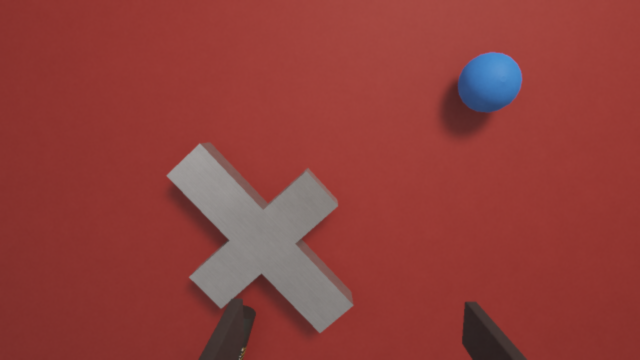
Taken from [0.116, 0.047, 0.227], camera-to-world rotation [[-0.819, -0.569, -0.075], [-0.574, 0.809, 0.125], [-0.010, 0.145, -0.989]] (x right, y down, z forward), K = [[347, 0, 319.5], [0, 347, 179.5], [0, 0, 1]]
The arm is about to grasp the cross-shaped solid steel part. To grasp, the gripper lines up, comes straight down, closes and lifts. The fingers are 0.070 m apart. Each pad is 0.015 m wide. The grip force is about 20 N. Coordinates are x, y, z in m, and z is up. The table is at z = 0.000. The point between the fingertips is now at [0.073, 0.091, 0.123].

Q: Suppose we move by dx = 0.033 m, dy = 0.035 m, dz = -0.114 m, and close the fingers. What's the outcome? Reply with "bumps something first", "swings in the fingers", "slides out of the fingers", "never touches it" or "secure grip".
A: secure grip
